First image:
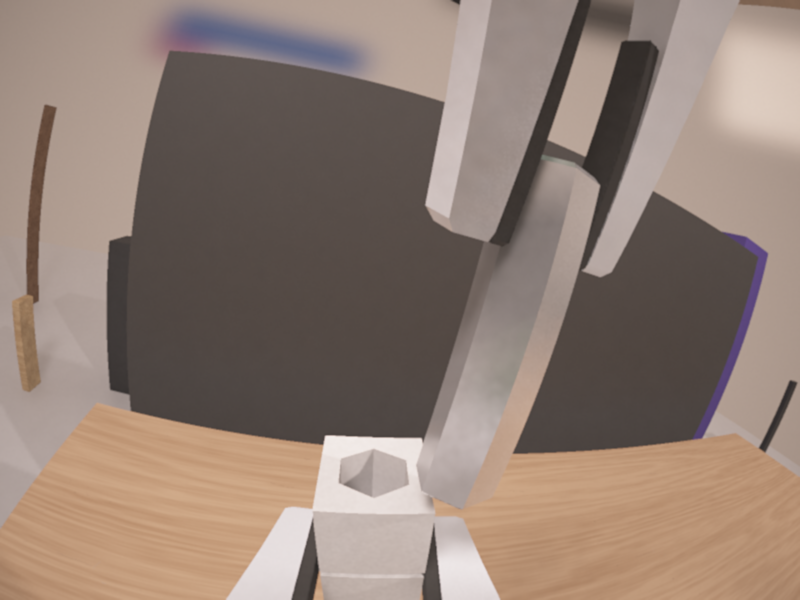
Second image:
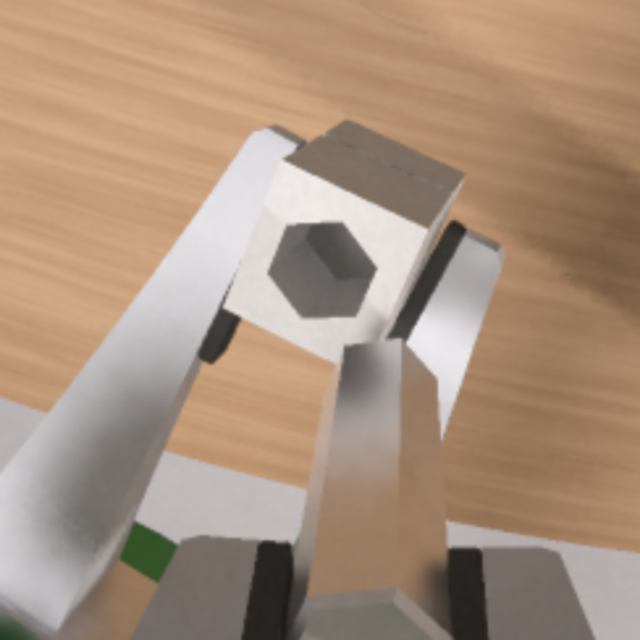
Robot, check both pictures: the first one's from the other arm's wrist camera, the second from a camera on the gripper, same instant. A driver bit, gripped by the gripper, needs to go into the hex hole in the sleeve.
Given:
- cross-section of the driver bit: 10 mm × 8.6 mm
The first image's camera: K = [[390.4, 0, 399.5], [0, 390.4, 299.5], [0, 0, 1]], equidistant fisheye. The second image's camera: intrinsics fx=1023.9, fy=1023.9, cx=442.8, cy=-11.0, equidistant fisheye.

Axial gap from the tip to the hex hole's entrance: 2.9 mm

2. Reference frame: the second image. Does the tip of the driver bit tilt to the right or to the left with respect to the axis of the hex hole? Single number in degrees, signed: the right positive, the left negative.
-11

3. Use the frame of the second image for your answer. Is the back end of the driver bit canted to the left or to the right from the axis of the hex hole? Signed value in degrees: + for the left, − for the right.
-11

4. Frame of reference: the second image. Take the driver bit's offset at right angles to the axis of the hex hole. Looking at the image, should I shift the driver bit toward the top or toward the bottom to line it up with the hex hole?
Shift it toward the top of the image.

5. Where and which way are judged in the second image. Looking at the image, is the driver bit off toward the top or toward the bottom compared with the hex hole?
It's off toward the bottom of the image.
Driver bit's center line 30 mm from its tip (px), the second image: (369, 585)

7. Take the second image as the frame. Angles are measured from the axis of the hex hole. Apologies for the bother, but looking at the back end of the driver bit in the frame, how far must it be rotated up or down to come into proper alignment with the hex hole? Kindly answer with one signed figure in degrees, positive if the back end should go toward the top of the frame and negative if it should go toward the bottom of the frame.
+2°
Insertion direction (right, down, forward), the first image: [-0.06, 0.96, 0.26]
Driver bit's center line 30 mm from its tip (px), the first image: (537, 232)
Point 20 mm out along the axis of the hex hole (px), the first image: (379, 331)
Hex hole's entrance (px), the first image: (373, 471)

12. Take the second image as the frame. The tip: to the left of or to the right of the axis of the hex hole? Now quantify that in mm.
Right, 6.0 mm

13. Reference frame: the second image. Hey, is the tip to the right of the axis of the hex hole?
Yes
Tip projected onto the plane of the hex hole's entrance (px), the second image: (388, 369)
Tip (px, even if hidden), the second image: (380, 382)
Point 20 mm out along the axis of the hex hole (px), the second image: (244, 352)
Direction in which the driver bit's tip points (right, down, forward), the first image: [-0.25, 0.95, 0.19]
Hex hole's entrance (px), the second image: (321, 270)
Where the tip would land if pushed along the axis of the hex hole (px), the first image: (448, 502)
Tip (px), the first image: (451, 485)
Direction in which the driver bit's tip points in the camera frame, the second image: [-0.03, -0.07, 1.00]

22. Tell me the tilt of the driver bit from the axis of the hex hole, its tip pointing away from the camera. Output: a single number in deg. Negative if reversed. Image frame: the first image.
-5

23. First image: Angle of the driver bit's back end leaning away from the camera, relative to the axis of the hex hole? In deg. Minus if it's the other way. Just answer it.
5
